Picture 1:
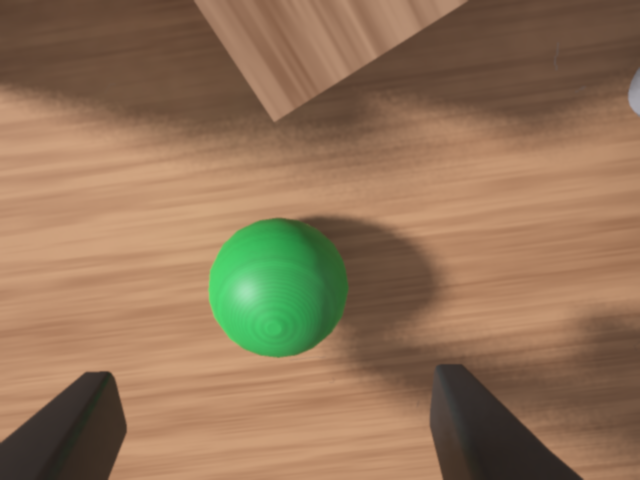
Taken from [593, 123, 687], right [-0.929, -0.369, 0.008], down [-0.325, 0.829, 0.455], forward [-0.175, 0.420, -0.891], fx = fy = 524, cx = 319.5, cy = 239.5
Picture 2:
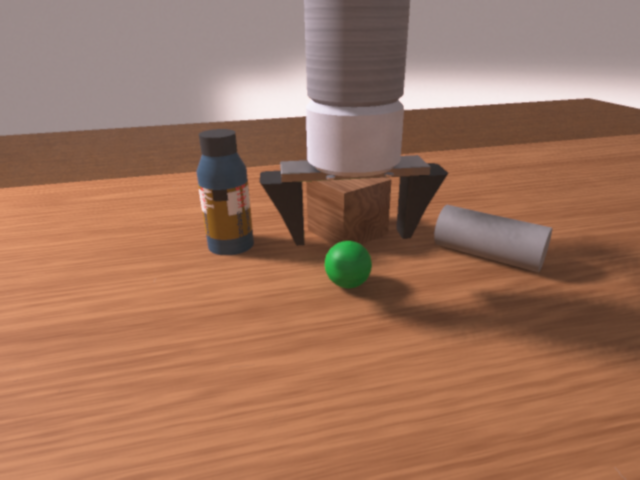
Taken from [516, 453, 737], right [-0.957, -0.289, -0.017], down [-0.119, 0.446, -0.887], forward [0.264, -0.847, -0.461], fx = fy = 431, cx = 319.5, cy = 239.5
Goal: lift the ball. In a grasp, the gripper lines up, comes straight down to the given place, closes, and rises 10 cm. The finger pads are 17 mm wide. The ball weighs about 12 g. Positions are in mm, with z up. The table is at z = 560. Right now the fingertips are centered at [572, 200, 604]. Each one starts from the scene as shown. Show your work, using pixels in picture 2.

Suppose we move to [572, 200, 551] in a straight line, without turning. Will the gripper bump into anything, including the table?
Path of the gripper's tip: [352, 237] to [350, 301]
Height above the table: 44 mm to -9 mm
After 46 mm, a finger hits the table at [402, 294].
Answer: Yes.

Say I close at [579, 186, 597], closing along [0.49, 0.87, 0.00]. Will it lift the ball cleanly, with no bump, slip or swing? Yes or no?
Open fingertips: [313, 252] and [375, 222]
Their height above the table: 37 mm
Way in: clear.
Between the pads: nothing. They close 3 mm short of it.
Answer: No

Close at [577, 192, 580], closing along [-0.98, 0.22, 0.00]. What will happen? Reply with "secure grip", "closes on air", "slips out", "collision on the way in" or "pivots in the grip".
Open fingertips: [307, 250] and [389, 272]
Their height above the table: 20 mm
Way in: clear.
The fingers overlap it by 14 mm from their tips.
Width at the pads: 32 mm
Once gripped, the pads press on it about 10° from head-on.
Weight: about 12 g
Center of mass: [348, 264], 1 mm horizontally from the middle of where it's gripped
The pads can hold that.
Answer: secure grip

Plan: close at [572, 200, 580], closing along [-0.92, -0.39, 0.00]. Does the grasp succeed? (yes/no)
Open fingertips: [305, 270] and [396, 264]
Their height above the table: 20 mm
Way in: clear.
The fingers overlap it by 14 mm from their tips.
Width at the pads: 31 mm
Once gripped, the pads press on it about 15° from head-on.
Weight: about 12 g
Center of mass: [348, 264], 8 mm horizontally from the middle of where it's gripped
The pads can hold that.
Answer: yes

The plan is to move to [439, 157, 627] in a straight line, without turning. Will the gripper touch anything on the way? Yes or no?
Path of the gripper's tip: [352, 237] to [566, 201]
Height above the table: 44 mm to 67 mm
Nothing is in the way.
Answer: No

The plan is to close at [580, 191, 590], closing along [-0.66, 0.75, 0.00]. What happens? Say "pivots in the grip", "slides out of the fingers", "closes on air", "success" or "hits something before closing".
Open fingertips: [324, 230] and [367, 269]
Their height above the table: 30 mm
Way in: clear.
The fingers overlap it by 4 mm from their tips.
They meet a corner or a slope.
That's too steep for friction to hold.
Answer: slides out of the fingers
